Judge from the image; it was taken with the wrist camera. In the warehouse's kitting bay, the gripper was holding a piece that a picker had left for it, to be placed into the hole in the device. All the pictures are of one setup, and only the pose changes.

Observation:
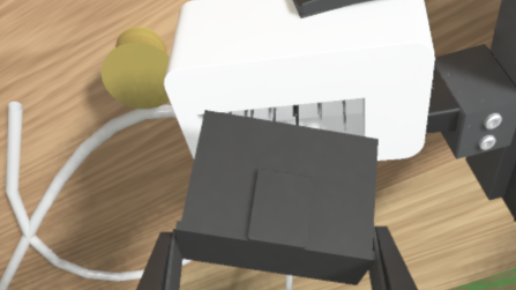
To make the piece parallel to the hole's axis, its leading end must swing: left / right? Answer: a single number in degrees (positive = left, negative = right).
5

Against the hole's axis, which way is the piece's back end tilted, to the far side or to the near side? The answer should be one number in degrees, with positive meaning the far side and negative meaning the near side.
9

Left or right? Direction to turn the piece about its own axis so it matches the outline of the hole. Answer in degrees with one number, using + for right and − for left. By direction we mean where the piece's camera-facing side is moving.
-16

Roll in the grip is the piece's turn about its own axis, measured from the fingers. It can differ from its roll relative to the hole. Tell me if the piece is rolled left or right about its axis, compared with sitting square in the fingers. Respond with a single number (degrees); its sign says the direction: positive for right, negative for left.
7

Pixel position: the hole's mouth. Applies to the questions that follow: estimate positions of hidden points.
(283, 130)

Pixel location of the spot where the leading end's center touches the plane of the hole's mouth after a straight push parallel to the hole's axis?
(288, 122)

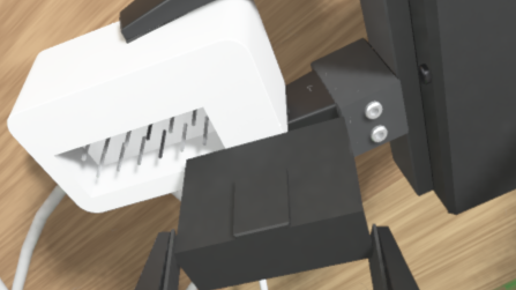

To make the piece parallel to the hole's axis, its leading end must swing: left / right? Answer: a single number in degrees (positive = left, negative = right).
0

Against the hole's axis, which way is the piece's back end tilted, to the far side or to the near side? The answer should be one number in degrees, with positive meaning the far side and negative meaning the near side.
0

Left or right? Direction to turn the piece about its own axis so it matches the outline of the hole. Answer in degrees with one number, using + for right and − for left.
-2

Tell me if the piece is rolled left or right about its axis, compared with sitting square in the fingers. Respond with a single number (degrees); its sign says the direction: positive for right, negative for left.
-17

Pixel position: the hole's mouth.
(142, 156)

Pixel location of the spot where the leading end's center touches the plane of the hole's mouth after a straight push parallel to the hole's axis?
(271, 160)

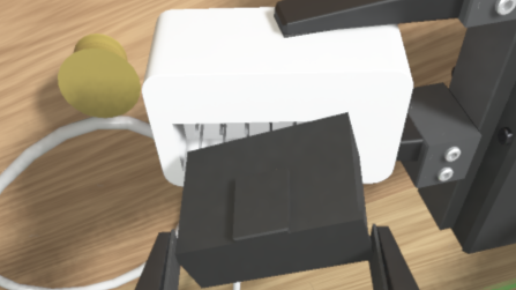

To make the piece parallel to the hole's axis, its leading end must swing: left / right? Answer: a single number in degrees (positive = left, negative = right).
1

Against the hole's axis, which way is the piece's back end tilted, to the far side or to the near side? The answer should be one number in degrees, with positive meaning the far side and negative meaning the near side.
3

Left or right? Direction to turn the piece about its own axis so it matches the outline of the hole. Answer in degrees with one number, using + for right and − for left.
17

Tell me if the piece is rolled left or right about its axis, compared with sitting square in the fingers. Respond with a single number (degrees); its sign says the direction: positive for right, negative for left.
-17

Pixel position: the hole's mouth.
(258, 147)

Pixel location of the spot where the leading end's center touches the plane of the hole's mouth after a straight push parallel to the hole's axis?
(274, 146)

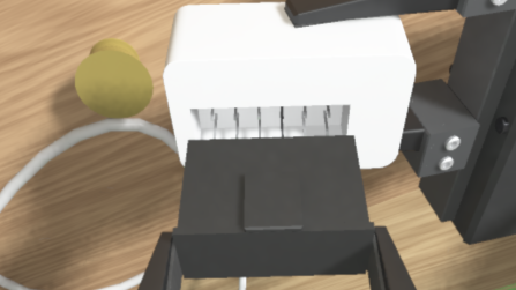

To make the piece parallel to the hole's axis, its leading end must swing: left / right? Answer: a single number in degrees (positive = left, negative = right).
0

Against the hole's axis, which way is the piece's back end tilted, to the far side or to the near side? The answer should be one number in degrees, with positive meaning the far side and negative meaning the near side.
0

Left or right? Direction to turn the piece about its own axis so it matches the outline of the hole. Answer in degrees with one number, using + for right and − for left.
0

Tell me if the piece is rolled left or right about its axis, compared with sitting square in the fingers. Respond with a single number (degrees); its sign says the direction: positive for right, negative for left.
0

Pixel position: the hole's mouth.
(270, 131)

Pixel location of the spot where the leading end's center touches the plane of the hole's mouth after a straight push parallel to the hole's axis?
(270, 131)

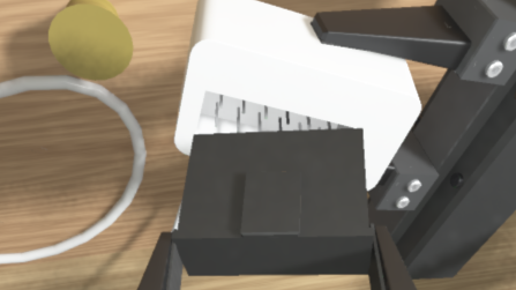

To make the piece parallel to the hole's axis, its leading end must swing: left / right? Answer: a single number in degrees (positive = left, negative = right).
4

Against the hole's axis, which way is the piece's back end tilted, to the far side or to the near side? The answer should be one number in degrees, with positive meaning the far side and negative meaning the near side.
7

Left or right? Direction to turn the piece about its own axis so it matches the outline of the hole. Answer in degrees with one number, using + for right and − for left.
22

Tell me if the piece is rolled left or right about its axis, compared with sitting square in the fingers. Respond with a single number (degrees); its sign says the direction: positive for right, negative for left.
-4

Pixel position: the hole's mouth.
(273, 133)

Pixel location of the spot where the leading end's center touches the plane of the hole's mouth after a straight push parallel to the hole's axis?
(277, 118)

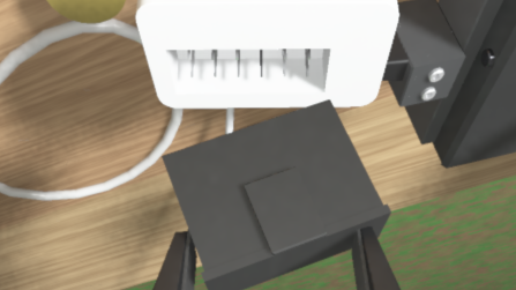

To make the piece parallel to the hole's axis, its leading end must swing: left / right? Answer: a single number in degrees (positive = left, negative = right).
-21

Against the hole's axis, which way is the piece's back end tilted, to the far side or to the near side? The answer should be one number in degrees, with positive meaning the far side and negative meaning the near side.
3

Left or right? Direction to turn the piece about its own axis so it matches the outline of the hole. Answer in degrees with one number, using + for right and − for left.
1

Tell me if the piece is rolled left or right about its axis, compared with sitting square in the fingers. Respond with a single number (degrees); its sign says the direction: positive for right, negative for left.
1

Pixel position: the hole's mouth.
(249, 72)

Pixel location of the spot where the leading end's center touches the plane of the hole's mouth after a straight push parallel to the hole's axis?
(248, 62)

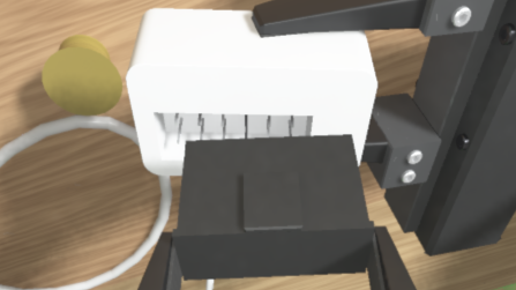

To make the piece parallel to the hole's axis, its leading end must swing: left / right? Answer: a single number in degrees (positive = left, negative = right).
-1

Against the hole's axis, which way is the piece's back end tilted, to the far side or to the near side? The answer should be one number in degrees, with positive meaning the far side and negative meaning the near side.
0

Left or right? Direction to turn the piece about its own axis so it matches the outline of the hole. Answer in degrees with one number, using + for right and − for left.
3

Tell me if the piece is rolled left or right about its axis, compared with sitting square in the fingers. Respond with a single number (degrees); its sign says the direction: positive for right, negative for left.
0

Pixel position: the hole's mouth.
(234, 138)

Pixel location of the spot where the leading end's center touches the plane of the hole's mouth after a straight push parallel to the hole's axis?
(268, 133)

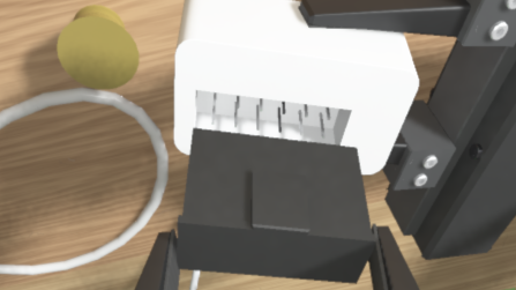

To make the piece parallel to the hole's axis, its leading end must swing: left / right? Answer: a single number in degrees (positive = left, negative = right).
0

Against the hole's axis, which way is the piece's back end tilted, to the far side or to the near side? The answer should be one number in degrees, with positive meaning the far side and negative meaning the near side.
0

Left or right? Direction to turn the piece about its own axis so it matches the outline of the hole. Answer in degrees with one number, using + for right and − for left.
0

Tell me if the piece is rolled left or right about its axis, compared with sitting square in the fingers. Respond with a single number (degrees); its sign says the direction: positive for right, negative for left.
10

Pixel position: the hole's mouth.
(270, 124)

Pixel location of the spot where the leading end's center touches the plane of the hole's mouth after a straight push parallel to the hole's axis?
(270, 125)
